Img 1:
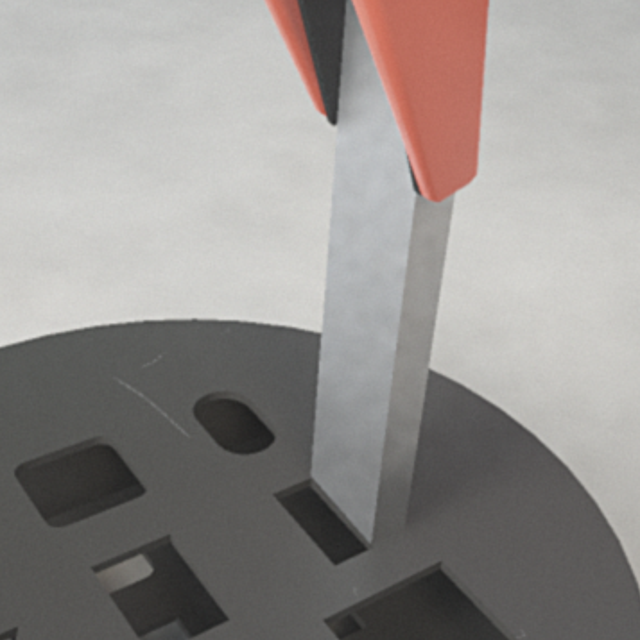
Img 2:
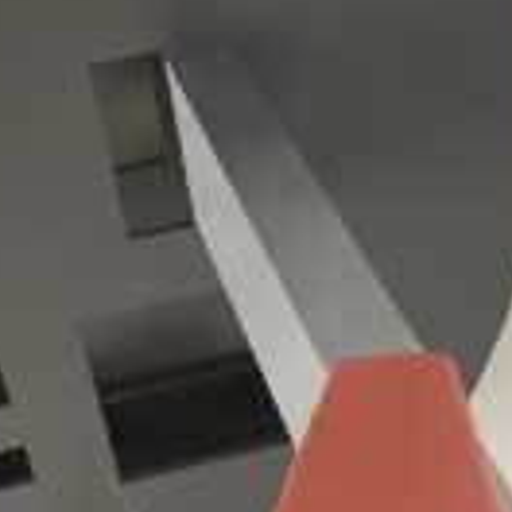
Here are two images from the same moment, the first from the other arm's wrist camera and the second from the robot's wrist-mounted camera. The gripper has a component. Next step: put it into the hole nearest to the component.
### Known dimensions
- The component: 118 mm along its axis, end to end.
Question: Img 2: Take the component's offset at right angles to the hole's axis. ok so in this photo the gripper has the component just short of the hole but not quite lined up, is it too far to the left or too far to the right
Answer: too far to the right
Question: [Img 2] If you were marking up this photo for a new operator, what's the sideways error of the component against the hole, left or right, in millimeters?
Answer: Right, 9.4 mm
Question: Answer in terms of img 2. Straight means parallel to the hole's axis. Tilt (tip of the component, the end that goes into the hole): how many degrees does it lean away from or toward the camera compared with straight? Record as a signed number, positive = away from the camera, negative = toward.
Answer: -2°
